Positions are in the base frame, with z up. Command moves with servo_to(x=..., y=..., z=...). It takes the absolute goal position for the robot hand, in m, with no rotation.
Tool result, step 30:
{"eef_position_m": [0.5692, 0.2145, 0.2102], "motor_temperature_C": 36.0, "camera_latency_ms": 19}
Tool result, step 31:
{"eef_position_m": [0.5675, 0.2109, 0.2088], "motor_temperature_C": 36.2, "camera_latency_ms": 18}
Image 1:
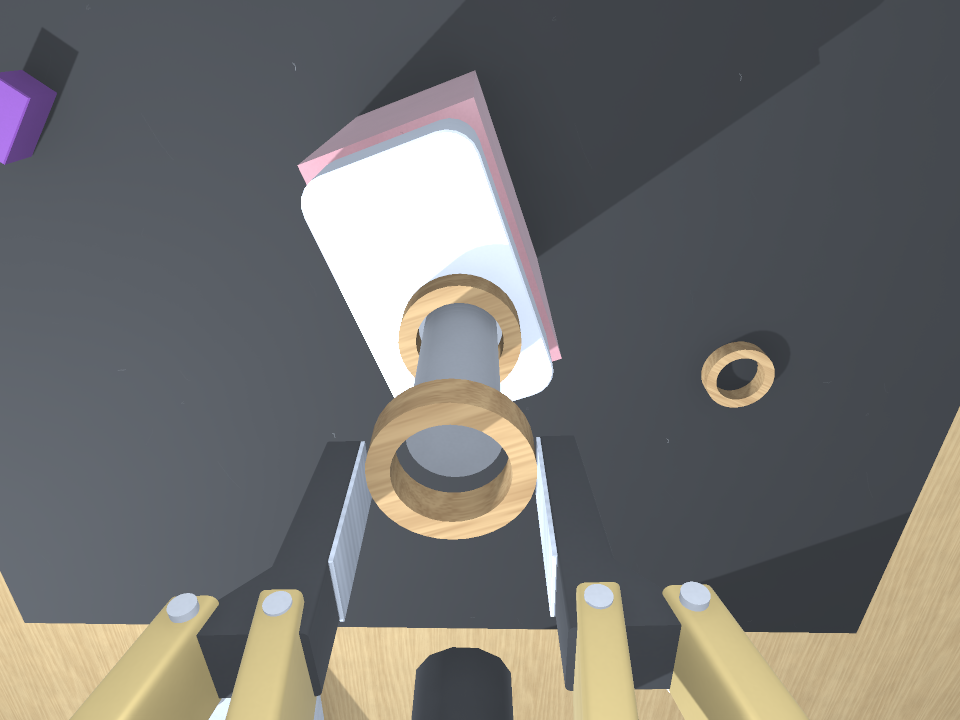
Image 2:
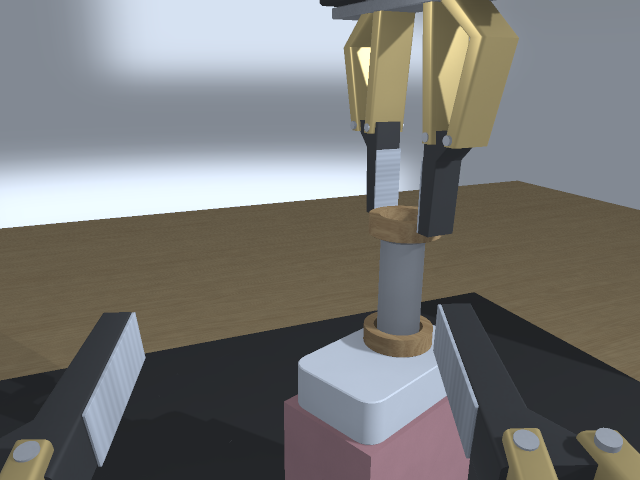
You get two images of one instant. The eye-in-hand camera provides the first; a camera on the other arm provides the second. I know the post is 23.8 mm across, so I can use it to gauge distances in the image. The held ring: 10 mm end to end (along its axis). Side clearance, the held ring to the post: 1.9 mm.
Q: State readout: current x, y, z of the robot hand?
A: [0.5675, 0.2109, 0.2088]
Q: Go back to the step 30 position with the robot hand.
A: servo_to(x=0.5692, y=0.2145, z=0.2102)
